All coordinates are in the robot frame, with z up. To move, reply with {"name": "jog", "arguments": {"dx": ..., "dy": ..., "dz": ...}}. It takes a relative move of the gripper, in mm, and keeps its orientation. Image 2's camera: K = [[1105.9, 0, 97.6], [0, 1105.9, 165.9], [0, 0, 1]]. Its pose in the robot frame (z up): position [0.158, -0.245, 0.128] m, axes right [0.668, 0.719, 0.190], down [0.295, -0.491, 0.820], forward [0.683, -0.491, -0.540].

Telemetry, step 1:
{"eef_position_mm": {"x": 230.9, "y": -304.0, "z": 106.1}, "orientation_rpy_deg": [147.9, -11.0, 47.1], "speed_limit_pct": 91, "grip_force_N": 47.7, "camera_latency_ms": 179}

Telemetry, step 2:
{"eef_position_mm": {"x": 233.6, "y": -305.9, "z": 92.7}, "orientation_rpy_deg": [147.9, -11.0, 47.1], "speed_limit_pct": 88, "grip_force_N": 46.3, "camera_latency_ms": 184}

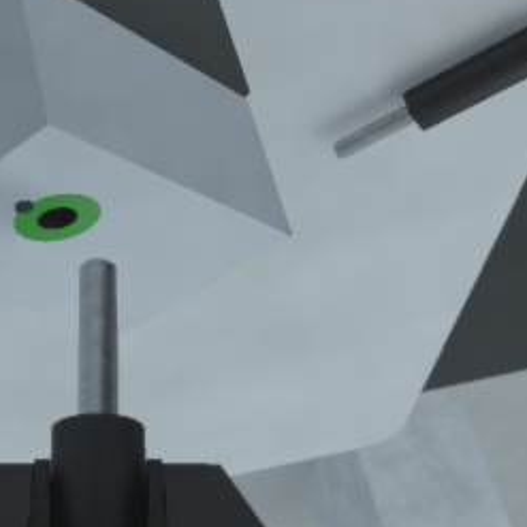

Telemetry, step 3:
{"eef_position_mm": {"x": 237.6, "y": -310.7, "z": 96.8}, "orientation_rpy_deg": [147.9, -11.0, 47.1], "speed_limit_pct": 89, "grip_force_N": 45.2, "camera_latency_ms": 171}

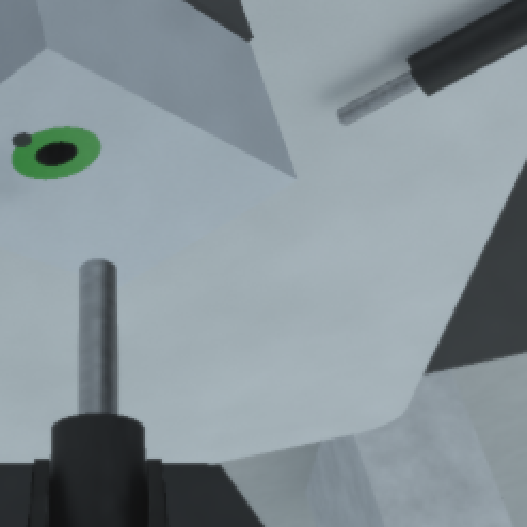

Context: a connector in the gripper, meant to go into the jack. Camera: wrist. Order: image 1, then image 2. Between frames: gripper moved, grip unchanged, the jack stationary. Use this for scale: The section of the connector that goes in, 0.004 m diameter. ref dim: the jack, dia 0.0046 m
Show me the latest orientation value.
[147.9, -11.0, 47.1]
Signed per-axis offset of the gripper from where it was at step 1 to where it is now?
{"x": 6.7, "y": -6.7, "z": -9.3}
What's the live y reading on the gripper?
-310.7
